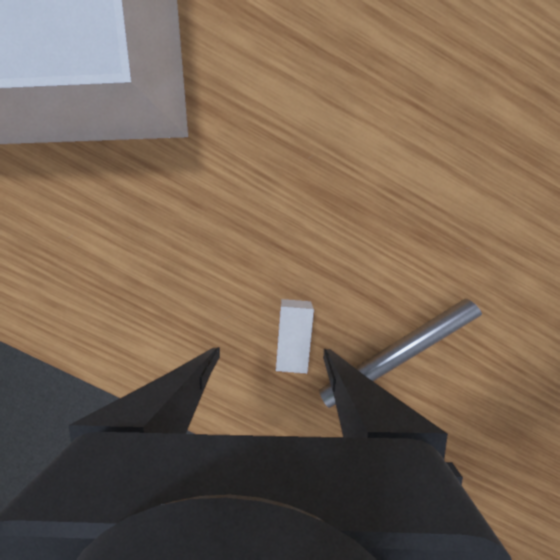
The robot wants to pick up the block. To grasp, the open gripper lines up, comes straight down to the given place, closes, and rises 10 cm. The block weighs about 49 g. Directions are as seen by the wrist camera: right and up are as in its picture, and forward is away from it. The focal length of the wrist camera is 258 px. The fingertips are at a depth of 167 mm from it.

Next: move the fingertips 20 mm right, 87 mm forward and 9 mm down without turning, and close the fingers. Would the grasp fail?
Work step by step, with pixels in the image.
Open fingertips: (260, 336) and (328, 337)
Their height above the table: 18 mm
Way in: clear.
The fingers overlap it by 10 mm from their tips.
Width at the pads: 30 mm
Once gripped, the pads press on it head-on.
Weight: about 49 g
Center of mass: (294, 335), 1 mm horizontally from the middle of where it's gripped
The pads can hold that.
Answer: No.

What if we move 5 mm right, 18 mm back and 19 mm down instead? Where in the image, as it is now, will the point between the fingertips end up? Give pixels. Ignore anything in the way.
(278, 394)

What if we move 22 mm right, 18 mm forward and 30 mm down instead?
(303, 387)

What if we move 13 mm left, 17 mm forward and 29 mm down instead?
(253, 386)
